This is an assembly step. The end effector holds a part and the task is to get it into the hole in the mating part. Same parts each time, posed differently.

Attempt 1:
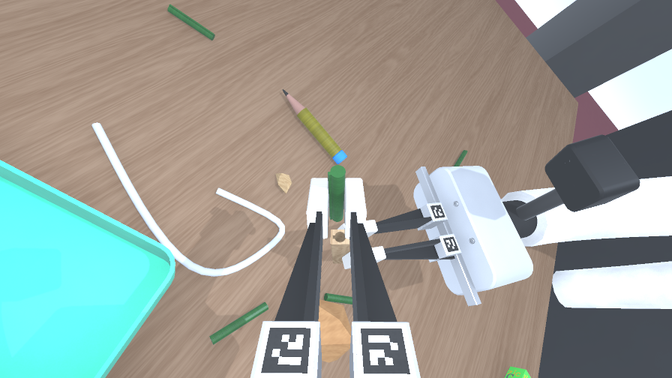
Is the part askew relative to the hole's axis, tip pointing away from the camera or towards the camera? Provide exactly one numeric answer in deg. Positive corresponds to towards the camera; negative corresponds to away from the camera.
2.9
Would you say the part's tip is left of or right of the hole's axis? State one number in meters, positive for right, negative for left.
-0.0012
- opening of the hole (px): (340, 236)
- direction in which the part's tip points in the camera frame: [0.00, 0.52, 0.85]

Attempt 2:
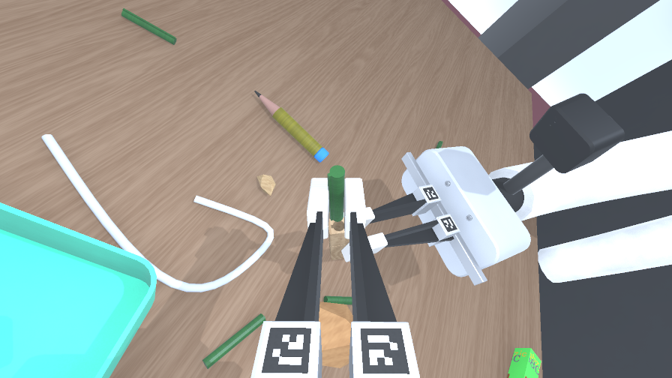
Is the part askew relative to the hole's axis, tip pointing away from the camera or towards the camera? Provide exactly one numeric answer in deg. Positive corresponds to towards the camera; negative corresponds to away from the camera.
-0.1
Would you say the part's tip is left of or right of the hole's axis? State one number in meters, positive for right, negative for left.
-0.0009
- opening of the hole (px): (338, 225)
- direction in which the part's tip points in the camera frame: [0.01, 0.52, 0.85]

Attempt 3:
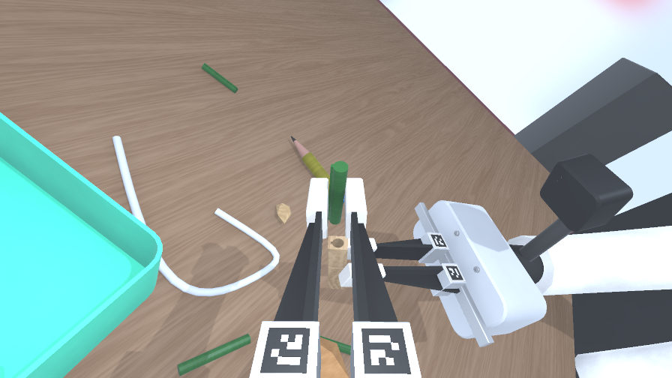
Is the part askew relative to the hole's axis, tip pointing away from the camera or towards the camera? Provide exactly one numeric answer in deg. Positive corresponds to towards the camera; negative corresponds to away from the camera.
-9.5
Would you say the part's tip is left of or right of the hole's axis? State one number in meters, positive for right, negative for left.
-0.0023
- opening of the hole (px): (338, 242)
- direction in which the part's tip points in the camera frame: [-0.06, 0.60, 0.79]

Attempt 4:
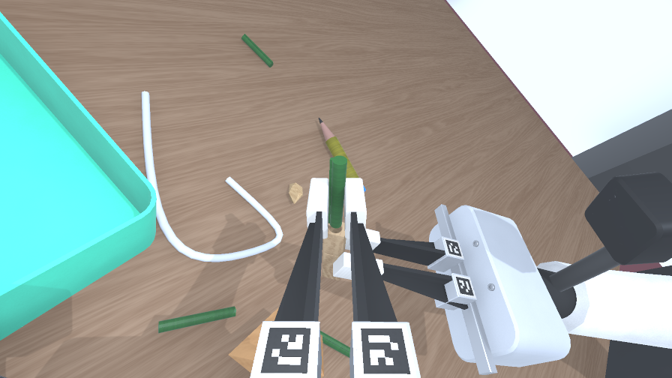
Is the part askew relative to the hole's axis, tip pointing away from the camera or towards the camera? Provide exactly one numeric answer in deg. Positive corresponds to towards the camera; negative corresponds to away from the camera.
0.0
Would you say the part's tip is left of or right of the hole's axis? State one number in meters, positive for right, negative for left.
0.0000
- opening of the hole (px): (335, 227)
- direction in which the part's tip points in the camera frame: [-0.04, 0.72, 0.70]

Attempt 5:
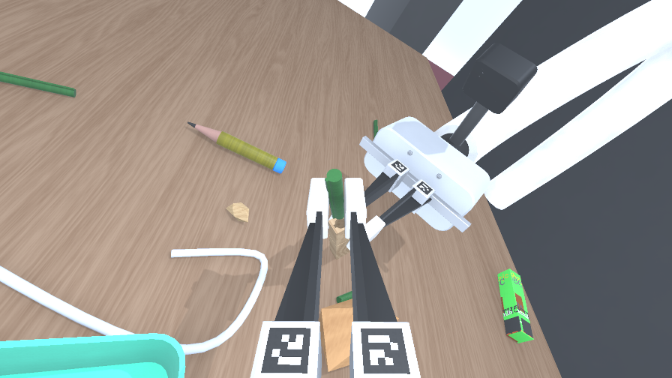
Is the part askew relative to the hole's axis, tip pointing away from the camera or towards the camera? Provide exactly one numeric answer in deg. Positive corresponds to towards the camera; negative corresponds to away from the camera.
-4.6
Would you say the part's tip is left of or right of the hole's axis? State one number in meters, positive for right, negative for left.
-0.0011
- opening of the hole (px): (340, 222)
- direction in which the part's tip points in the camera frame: [0.06, 0.45, 0.89]

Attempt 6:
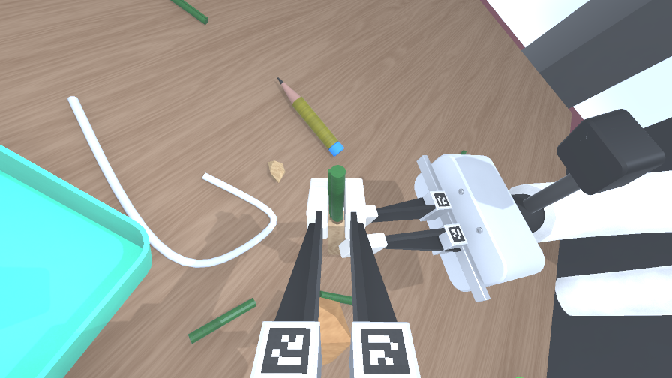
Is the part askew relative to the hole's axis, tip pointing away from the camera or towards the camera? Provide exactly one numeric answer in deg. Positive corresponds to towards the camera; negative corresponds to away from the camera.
0.0
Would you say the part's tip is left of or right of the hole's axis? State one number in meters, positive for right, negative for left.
0.0000
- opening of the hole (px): (337, 218)
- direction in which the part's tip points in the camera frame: [0.00, 0.52, 0.85]

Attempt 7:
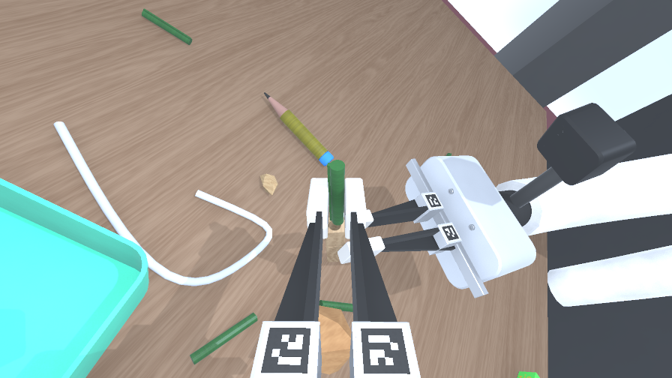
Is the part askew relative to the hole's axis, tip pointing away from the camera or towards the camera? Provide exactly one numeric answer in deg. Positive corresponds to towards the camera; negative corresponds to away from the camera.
5.1
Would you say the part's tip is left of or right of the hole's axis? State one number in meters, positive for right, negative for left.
0.0020
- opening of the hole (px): (334, 224)
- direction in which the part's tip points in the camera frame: [0.01, 0.63, 0.78]

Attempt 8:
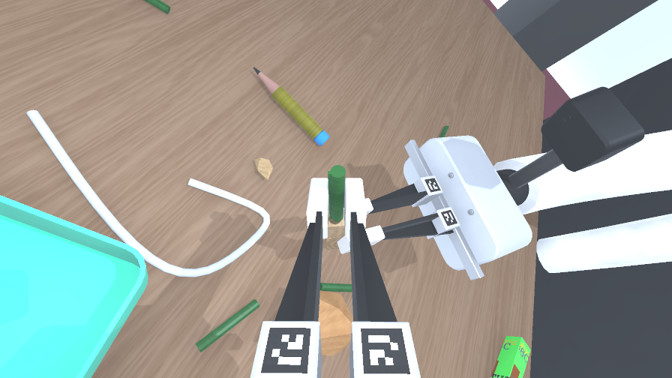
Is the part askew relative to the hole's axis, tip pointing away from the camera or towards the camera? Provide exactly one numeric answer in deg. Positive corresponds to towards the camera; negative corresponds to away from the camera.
4.7
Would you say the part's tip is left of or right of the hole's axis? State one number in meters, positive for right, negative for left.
0.0016
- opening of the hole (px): (334, 218)
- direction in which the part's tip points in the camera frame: [0.00, 0.52, 0.85]
